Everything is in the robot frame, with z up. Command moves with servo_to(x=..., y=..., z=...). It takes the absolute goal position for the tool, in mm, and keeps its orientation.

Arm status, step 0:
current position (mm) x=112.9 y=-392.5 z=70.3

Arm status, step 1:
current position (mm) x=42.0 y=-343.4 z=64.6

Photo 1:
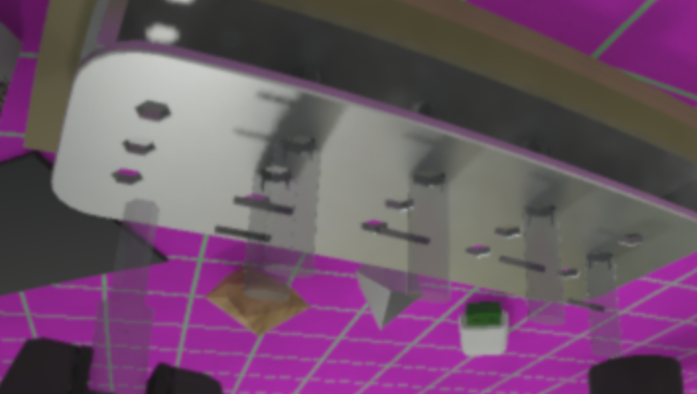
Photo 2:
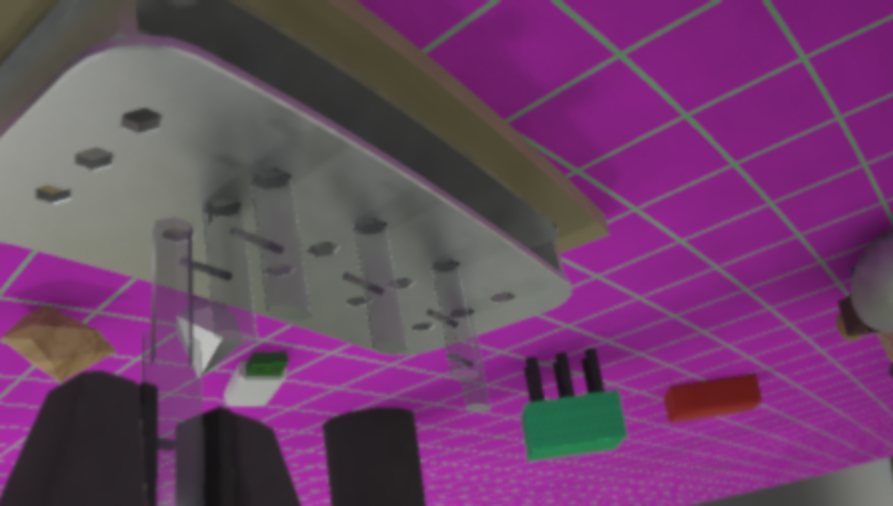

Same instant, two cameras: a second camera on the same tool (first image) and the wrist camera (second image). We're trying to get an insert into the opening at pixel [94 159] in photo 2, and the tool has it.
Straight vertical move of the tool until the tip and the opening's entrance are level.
servo_to(x=42.0, y=-343.4, z=45.7)
